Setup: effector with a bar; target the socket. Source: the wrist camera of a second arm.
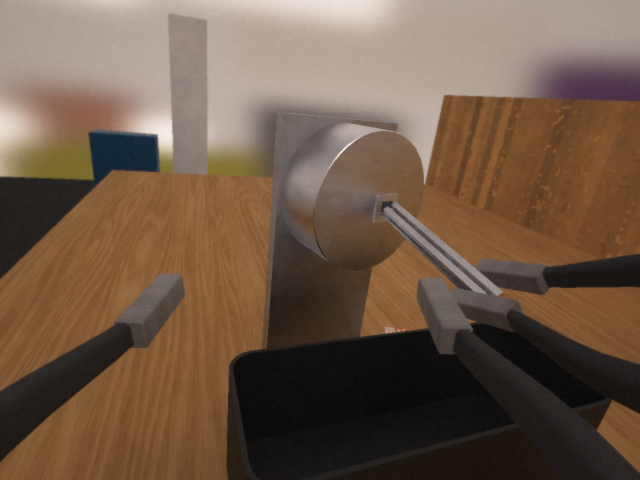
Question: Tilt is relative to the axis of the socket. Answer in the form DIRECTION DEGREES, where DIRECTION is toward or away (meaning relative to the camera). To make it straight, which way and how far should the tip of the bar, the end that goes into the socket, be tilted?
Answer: toward 6.0

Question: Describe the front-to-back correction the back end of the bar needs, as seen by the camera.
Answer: Leaning away from the camera

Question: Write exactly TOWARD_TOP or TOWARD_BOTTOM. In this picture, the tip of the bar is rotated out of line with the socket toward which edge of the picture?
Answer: TOWARD_TOP

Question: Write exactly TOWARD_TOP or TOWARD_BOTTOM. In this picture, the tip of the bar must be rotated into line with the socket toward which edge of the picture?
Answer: TOWARD_BOTTOM

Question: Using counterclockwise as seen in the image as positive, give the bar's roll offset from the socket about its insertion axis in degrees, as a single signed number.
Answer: 30.8

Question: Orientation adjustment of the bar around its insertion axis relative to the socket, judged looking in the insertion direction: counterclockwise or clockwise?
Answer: clockwise

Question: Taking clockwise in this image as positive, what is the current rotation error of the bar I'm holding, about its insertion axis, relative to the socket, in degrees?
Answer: -30.8°
